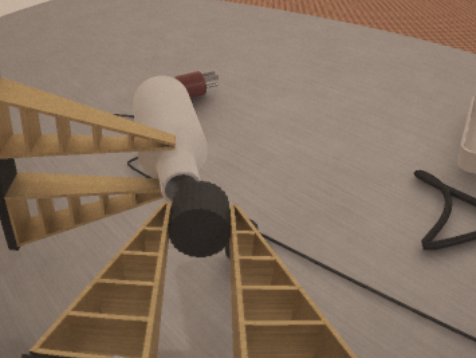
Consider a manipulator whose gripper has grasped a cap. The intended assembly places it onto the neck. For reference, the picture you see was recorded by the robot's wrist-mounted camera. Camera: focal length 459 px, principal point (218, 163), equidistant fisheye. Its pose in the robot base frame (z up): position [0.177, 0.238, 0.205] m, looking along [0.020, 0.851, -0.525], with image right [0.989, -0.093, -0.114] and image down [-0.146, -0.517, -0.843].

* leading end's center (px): (200, 205)
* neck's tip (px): (181, 189)
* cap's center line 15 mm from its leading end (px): (199, 228)
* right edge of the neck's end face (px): (201, 183)
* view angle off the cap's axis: 35°
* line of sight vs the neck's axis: 34°
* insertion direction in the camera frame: [-0.20, -0.50, 0.84]
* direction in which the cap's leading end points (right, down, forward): [-0.01, -0.49, 0.87]
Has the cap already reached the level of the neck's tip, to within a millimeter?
no
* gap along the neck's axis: 1.19 cm
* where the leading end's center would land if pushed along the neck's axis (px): (195, 188)
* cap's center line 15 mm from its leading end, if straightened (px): (207, 228)
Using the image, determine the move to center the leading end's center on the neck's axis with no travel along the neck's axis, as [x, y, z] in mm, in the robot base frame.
[-5.7, -0.6, 1.2]
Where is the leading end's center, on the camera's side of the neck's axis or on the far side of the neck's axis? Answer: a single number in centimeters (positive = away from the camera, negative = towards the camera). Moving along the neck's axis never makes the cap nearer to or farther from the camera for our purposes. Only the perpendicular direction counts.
+0.16
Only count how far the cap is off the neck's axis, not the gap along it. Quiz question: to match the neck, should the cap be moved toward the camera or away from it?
Toward it
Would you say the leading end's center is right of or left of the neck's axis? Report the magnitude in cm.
right, 0.57 cm
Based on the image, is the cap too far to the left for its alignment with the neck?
No
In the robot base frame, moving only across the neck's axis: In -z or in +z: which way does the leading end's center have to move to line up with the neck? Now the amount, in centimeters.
+z, 0.12 cm
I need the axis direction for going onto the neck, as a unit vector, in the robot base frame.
[-0.11, 0.99, 0.00]
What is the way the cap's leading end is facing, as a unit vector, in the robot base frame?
[0.08, 1.00, -0.04]
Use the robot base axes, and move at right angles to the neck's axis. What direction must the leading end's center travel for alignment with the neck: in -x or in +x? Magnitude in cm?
-x, 0.57 cm
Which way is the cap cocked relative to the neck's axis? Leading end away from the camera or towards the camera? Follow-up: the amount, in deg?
away, 3°
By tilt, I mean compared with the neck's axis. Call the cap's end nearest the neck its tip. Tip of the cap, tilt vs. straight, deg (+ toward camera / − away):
-3°
